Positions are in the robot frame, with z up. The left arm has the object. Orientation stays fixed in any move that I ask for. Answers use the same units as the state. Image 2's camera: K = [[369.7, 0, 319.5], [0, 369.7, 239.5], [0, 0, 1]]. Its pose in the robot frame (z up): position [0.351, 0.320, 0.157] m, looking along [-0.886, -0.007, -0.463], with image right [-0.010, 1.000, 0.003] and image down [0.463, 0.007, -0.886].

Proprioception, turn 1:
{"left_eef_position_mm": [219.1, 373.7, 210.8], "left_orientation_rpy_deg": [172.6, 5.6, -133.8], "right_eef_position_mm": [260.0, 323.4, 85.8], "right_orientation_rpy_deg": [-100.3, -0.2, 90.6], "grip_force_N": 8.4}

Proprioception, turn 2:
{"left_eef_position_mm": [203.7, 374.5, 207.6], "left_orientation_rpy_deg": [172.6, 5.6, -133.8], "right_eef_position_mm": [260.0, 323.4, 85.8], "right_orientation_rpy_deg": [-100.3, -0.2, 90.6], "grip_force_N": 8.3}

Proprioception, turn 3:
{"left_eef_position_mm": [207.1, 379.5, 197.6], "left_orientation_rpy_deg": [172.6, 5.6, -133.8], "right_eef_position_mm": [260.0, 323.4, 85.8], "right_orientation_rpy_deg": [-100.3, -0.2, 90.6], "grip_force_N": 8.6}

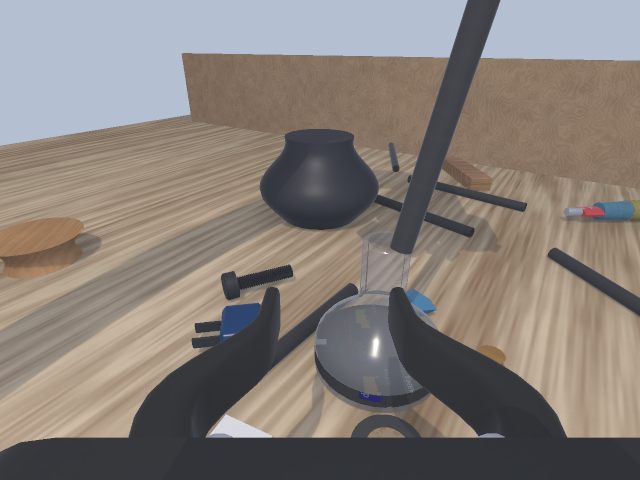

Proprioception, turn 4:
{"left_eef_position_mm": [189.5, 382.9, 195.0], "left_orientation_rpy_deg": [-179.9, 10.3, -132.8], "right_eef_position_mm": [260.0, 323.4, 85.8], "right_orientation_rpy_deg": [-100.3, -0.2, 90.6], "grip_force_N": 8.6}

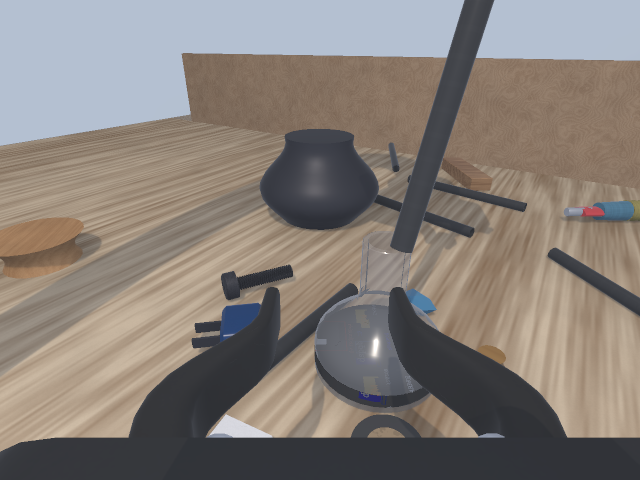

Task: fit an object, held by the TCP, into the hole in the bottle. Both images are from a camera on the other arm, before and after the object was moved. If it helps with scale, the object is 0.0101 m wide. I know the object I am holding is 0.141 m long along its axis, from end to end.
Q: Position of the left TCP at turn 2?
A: [203.7, 374.5, 207.6]
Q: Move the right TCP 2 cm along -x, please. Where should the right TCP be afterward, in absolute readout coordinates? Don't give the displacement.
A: [240.0, 323.4, 85.8]
